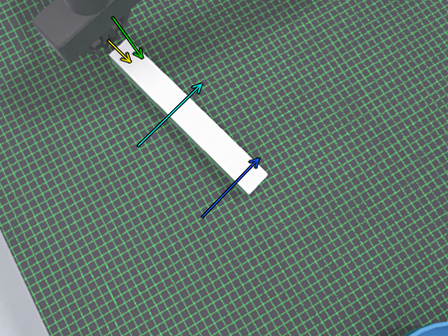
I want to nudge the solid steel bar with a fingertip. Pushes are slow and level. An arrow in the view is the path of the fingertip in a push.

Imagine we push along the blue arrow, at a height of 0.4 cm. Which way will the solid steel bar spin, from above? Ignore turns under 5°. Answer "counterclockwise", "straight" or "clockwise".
counterclockwise
